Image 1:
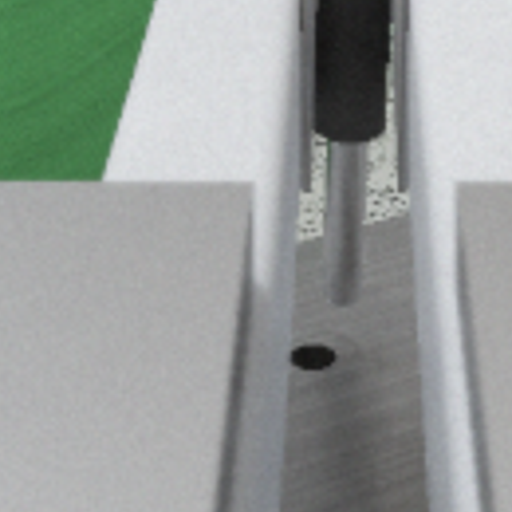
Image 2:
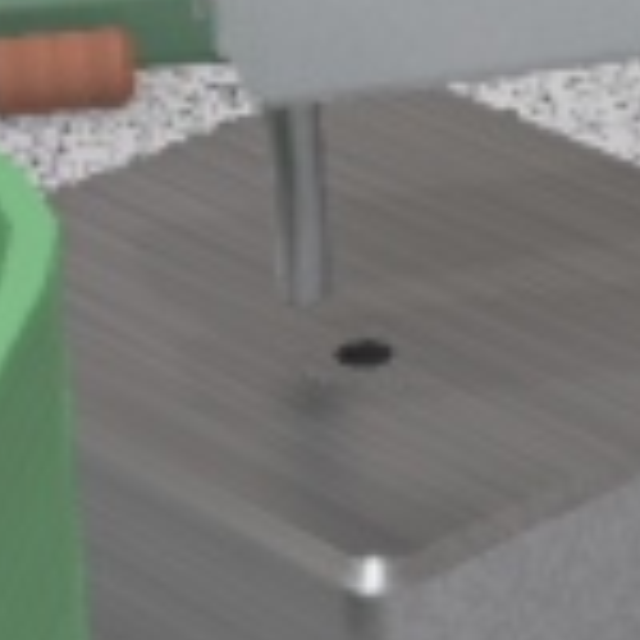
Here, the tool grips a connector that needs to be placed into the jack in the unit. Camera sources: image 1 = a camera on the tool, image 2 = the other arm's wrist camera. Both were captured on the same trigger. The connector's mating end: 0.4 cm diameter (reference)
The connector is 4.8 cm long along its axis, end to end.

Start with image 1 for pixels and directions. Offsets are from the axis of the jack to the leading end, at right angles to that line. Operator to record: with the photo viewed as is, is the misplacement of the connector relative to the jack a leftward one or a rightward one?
Rightward
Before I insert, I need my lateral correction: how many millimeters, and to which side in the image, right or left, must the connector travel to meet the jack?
2.7 mm, left
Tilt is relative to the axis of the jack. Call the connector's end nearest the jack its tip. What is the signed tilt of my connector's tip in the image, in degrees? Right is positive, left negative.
-2°
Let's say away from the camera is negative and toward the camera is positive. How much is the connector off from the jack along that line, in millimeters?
-3.7 mm
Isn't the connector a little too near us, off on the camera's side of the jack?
No
